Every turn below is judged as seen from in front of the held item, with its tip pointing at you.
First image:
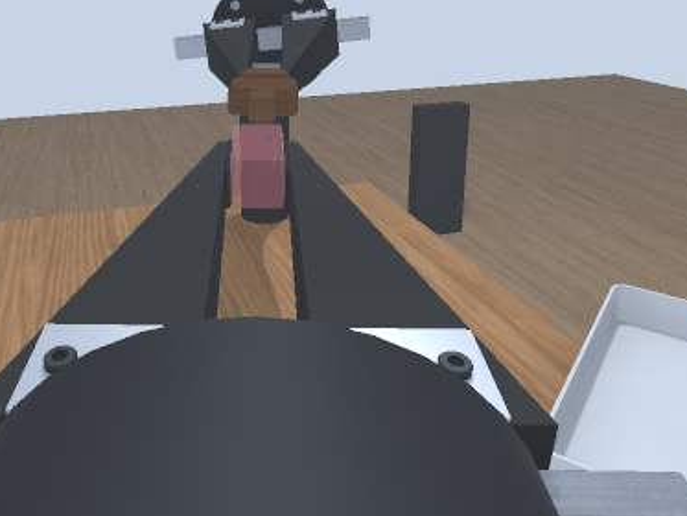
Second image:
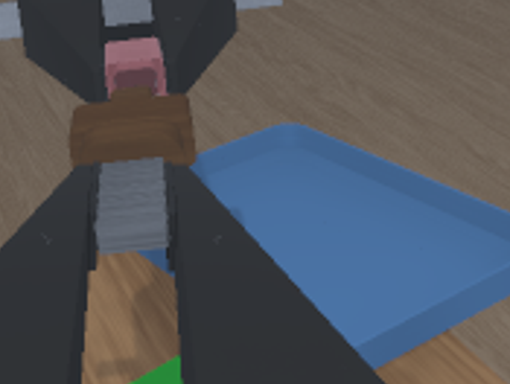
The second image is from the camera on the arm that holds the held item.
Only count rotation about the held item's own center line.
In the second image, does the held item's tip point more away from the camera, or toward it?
Away
